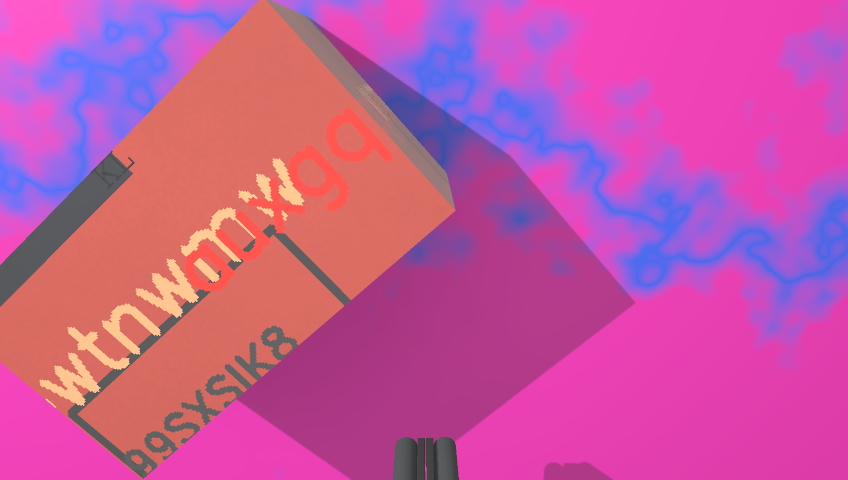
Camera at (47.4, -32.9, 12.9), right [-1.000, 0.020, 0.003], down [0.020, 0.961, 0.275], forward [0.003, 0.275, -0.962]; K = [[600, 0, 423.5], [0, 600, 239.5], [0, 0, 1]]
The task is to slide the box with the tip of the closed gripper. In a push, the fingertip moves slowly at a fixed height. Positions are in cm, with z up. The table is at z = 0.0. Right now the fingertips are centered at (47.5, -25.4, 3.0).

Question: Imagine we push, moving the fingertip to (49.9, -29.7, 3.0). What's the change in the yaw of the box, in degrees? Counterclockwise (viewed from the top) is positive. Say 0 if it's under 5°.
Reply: 20

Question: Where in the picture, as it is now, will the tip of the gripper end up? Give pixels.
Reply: (284, 267)

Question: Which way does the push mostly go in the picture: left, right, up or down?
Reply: up
